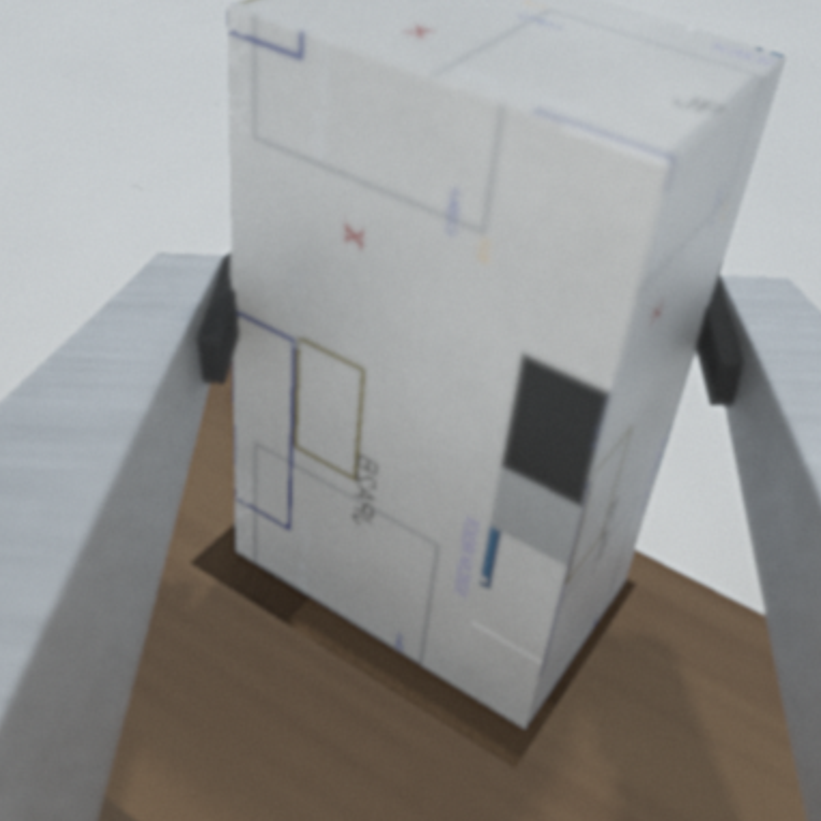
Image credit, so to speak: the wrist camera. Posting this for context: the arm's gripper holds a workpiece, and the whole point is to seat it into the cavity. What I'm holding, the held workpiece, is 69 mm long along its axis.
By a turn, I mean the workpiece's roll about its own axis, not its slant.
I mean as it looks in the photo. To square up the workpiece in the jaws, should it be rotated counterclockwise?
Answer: yes
